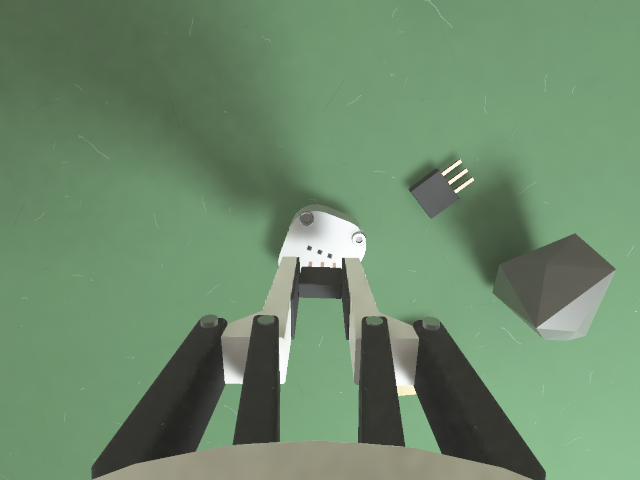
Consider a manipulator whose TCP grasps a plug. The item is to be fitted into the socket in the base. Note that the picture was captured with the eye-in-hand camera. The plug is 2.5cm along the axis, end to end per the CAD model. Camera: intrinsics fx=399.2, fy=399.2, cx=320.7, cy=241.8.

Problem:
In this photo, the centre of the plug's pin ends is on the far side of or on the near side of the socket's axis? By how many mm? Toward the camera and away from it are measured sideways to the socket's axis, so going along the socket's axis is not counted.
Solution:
0.5 mm to the far side
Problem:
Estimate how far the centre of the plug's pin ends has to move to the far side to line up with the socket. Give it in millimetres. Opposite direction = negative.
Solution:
-0.5
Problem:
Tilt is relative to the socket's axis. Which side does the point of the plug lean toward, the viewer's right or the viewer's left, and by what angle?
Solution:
The viewer's right, 2°
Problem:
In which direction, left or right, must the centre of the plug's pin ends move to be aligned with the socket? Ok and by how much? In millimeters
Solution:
1.5 mm left
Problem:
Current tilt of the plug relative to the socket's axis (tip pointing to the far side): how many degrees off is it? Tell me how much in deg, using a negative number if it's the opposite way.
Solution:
-1
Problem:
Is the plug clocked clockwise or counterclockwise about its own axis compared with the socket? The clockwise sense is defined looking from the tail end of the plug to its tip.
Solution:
Counterclockwise
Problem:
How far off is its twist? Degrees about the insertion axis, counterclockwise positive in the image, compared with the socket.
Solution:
+21
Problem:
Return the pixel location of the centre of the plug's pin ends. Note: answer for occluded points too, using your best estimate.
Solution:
(322, 263)
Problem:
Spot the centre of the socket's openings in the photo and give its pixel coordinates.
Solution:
(319, 252)
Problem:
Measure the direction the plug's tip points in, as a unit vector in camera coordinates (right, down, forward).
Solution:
[0.04, -0.36, 0.93]
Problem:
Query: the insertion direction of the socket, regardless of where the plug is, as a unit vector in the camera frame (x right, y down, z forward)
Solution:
[0.02, -0.34, 0.94]
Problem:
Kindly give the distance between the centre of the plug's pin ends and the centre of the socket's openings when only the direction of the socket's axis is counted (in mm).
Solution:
11.8
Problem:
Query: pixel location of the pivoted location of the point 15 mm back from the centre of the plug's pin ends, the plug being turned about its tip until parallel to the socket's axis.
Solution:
(322, 278)
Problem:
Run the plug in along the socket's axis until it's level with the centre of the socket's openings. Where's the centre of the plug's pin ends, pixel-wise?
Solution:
(322, 253)
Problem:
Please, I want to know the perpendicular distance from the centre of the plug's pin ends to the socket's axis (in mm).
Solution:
1.6
